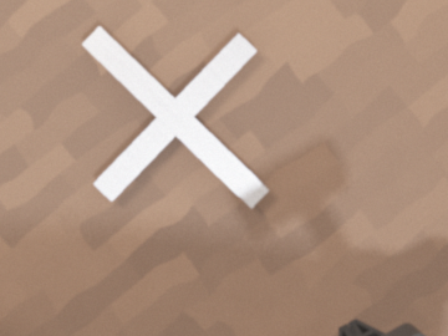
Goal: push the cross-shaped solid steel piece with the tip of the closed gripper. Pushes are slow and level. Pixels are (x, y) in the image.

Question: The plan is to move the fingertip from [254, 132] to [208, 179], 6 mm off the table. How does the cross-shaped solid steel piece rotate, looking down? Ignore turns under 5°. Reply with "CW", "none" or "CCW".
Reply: CW
